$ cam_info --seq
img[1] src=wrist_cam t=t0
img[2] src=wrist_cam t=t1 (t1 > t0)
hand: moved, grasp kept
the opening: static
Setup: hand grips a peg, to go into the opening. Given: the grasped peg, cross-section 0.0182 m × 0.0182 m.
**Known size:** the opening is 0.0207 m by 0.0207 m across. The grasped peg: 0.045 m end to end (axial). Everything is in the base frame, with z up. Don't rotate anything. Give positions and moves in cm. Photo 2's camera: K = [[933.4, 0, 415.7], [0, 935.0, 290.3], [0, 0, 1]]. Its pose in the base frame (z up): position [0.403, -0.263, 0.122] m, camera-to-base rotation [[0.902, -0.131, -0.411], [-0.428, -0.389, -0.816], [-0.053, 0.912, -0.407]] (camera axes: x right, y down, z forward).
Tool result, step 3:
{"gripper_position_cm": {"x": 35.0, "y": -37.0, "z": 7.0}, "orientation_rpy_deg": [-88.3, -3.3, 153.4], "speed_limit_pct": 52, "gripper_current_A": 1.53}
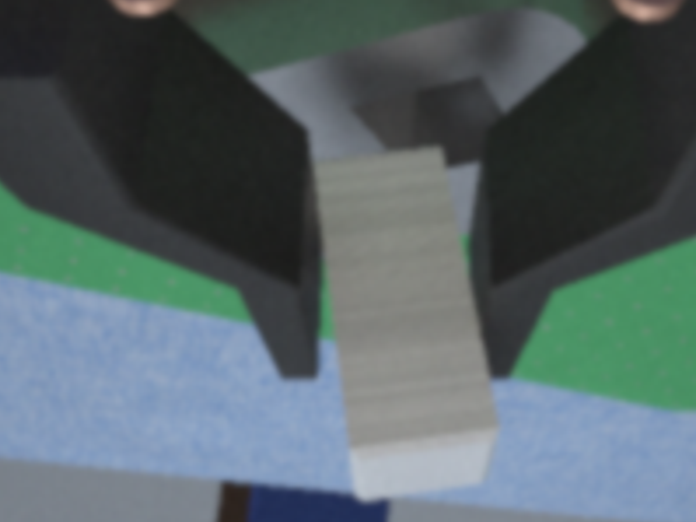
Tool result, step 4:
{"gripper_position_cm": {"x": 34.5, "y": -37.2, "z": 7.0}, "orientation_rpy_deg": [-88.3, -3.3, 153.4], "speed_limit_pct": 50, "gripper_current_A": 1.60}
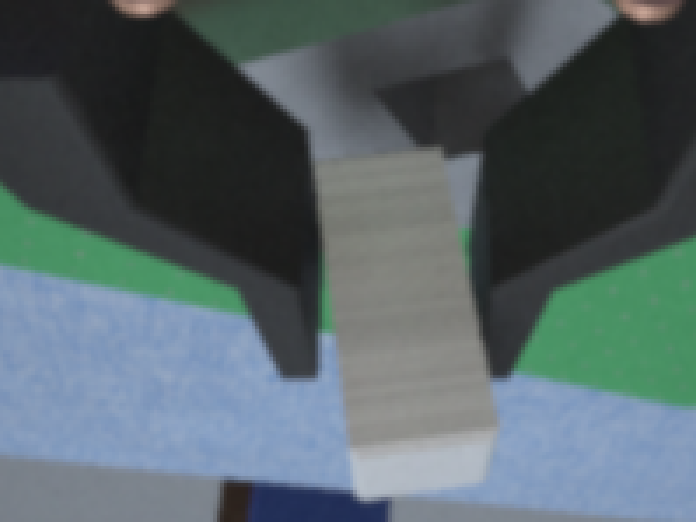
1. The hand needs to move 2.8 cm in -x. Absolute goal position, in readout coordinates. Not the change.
{"x": 31.7, "y": -37.2, "z": 7.0}
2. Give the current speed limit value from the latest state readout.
50%
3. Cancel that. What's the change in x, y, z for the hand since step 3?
{"x": -0.5, "y": -0.2, "z": 0.0}
